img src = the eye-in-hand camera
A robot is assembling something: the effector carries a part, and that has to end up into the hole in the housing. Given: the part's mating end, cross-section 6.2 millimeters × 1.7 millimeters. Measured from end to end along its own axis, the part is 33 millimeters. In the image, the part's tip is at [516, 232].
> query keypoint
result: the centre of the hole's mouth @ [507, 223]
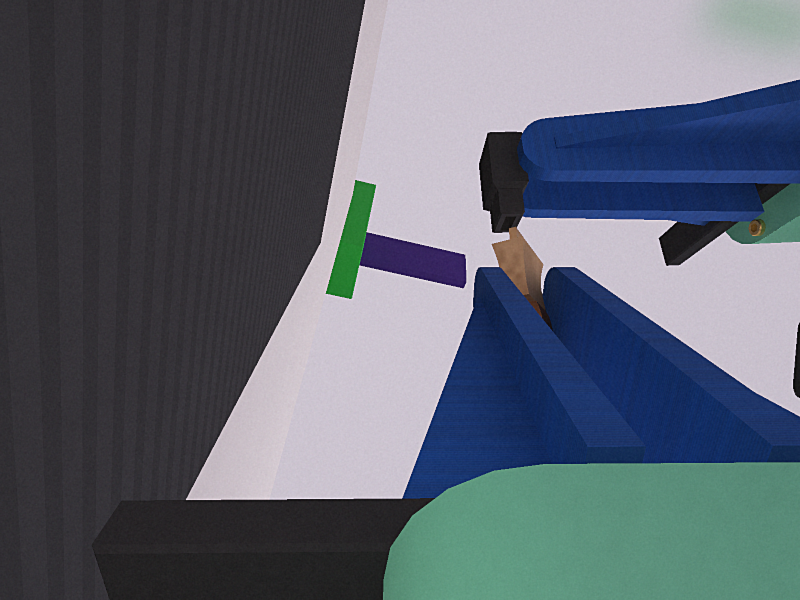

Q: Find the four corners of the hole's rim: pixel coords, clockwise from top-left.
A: [505, 216], [516, 216], [509, 230], [499, 230]

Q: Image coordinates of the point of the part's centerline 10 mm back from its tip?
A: [520, 270]

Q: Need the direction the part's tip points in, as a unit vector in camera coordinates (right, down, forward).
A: [-0.01, -0.94, 0.35]

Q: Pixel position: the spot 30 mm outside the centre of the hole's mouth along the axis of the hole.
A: [520, 337]

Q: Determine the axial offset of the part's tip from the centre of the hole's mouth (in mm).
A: 5.4

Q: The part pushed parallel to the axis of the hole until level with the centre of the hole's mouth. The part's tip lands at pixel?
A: [513, 213]

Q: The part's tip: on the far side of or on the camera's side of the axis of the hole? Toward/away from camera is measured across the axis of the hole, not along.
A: camera's side

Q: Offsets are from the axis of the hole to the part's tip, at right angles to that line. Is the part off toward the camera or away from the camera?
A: toward the camera

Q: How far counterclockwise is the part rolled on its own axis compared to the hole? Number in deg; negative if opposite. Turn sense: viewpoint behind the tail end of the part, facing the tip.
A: +31.2

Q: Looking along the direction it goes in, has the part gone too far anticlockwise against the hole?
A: Yes

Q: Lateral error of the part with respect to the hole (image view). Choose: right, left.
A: Right

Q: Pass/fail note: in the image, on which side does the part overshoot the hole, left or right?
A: Right

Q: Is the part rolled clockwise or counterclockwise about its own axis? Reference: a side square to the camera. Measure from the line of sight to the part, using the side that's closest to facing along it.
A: counterclockwise

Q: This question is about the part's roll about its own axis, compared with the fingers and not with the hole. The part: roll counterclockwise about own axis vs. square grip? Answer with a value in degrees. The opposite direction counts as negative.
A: +31.2

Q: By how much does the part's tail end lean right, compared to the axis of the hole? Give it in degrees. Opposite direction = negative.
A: -0.7
